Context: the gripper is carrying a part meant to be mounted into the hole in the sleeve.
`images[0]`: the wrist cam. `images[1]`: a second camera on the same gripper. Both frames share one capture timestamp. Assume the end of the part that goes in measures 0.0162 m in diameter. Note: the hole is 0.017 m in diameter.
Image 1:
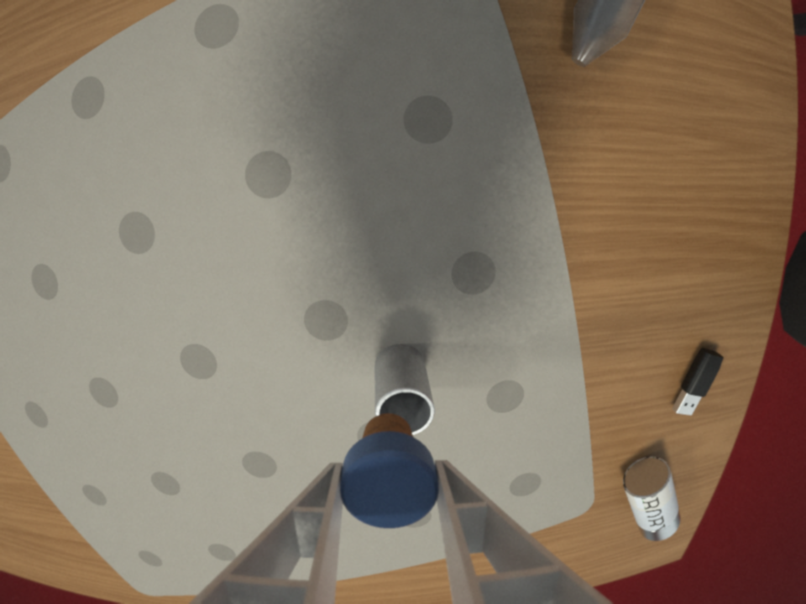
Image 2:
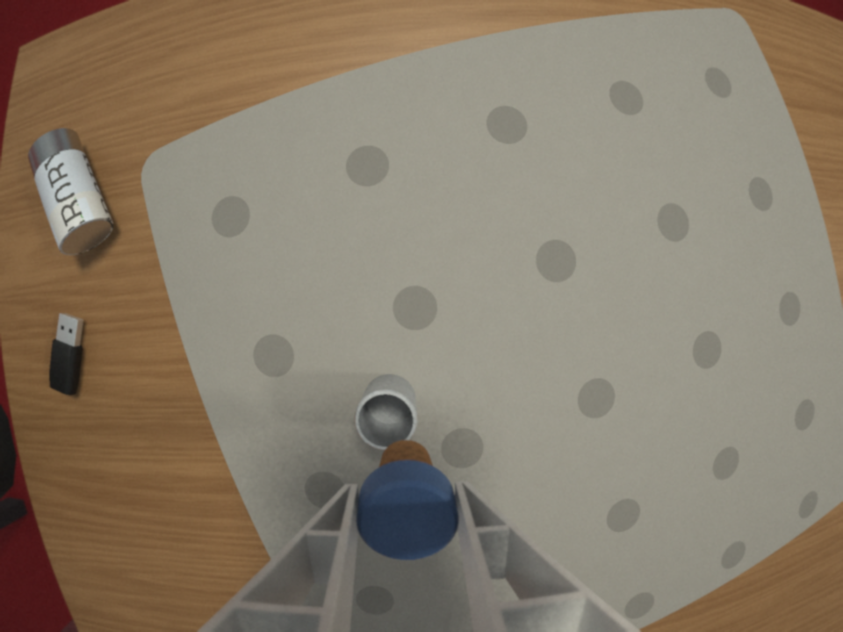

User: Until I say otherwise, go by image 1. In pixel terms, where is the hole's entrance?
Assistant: [405, 413]
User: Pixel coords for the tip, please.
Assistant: [387, 434]
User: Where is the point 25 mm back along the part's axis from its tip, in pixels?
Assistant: [389, 484]
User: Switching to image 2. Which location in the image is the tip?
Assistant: [405, 461]
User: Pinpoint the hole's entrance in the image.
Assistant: [385, 420]
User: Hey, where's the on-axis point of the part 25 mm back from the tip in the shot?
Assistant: [407, 514]
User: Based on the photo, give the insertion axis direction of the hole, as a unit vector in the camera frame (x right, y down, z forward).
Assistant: [-0.03, -0.03, 1.00]
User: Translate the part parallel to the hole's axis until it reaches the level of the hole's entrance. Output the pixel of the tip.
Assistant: [406, 441]
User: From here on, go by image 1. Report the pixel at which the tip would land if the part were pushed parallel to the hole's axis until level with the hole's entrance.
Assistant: [385, 397]
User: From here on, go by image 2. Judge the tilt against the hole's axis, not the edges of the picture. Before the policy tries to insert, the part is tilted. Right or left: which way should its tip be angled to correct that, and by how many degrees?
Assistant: Right, 2.0 degrees
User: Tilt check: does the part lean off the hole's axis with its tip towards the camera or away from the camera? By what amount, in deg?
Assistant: towards, 9.6 degrees
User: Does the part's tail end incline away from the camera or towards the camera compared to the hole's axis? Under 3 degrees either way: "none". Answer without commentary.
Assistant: away
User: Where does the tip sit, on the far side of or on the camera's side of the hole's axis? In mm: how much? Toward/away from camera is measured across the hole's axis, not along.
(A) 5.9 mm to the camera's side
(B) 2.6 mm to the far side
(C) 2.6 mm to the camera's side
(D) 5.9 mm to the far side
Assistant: D
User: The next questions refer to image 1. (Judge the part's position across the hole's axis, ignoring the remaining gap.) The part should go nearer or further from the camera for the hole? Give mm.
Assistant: Further, 7.0 mm.
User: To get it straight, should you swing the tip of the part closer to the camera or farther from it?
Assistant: closer
